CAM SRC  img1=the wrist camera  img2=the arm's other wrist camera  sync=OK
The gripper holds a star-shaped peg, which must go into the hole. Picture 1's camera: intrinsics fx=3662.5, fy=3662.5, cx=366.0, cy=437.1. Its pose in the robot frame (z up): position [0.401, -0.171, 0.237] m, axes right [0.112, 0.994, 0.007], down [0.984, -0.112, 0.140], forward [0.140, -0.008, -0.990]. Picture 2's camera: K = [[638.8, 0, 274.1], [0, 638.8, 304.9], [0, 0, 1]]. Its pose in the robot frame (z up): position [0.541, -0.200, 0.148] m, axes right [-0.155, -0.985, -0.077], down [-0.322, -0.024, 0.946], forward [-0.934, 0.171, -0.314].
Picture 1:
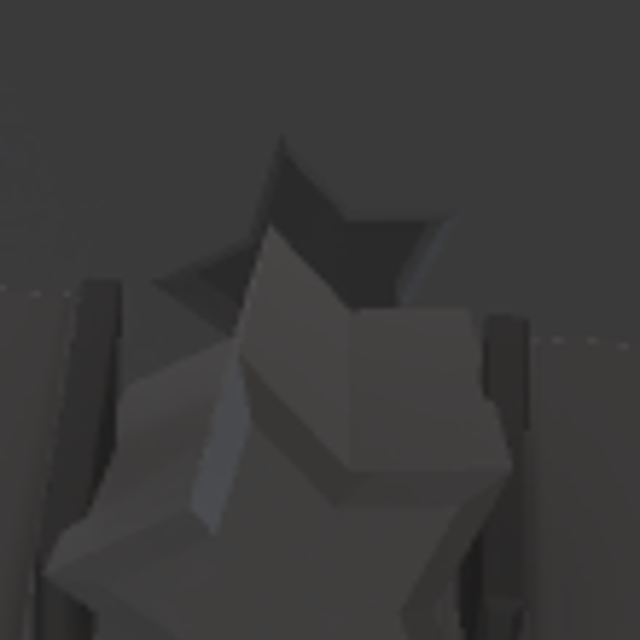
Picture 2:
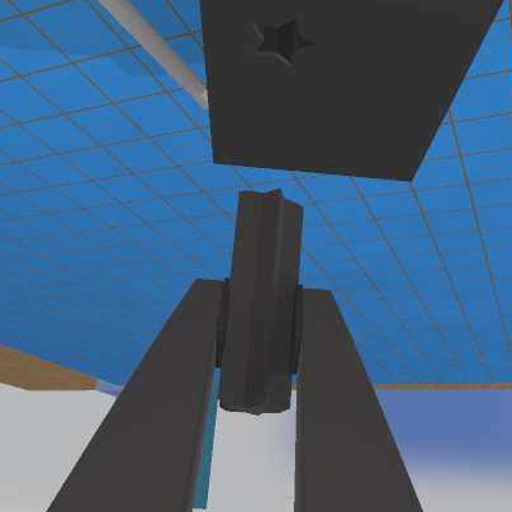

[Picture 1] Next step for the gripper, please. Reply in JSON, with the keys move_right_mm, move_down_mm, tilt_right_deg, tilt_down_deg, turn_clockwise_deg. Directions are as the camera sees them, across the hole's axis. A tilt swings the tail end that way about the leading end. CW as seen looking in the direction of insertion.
{"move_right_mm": 0.1, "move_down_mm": -0.1, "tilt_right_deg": 0, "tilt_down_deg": 0, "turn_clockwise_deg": 0}
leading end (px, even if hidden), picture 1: x=310, y=398
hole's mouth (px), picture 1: x=317, y=297
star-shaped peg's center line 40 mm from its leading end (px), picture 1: x=297, y=571
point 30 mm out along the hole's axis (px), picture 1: x=313, y=365
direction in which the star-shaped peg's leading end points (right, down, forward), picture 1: [0.00, -0.15, 0.99]
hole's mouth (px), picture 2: x=282, y=42
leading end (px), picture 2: x=268, y=199
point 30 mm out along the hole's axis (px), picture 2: x=272, y=153
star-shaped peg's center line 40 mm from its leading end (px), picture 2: x=252, y=383
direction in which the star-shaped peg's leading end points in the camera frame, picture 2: [0.07, -0.94, 0.32]
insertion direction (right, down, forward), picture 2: [0.08, -0.95, 0.31]
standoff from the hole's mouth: 41.3 mm
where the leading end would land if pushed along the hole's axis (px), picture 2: x=282, y=42
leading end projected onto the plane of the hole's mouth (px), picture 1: x=316, y=298
